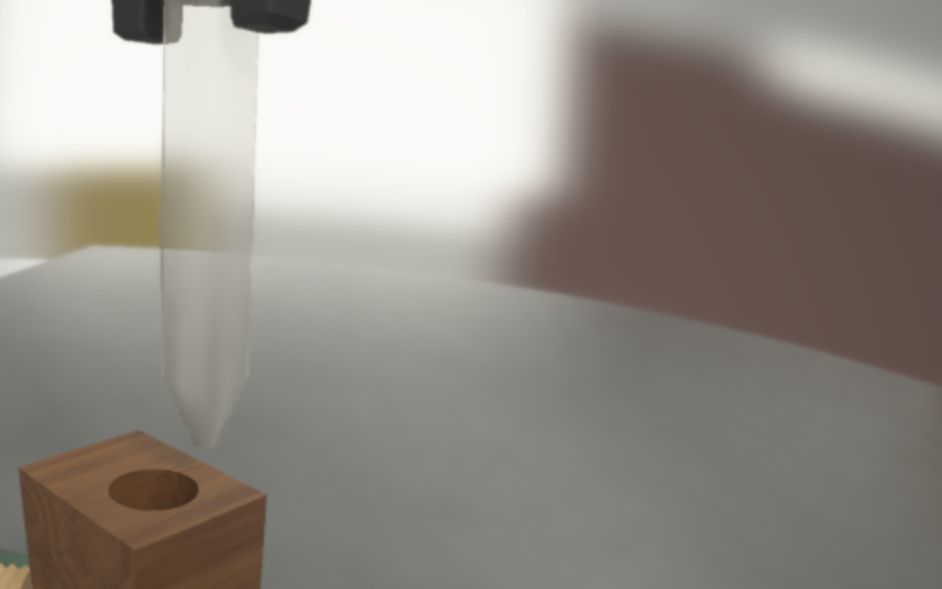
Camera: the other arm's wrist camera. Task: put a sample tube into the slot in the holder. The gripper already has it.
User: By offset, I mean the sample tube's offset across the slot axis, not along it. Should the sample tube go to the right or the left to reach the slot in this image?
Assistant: The left
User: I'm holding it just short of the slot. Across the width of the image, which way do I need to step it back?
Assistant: To the left.
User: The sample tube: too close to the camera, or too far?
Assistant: Too far
